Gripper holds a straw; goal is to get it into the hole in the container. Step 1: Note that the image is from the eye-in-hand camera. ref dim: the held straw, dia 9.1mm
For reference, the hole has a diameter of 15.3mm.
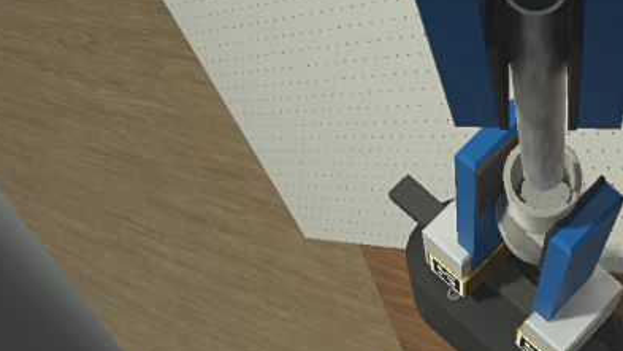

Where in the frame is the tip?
[543, 171]

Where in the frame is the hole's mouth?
[542, 176]

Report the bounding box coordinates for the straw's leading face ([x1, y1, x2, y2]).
[523, 150, 563, 191]

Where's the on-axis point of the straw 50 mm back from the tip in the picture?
[538, 63]

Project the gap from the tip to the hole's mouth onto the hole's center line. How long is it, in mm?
Hard to tell when looking along the axis: roughly 0 to 21 mm. A side view would help.

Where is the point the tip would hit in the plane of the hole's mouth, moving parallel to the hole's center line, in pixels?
[543, 179]

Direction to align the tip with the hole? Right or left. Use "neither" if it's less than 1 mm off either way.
neither

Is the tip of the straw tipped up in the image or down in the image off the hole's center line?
Down
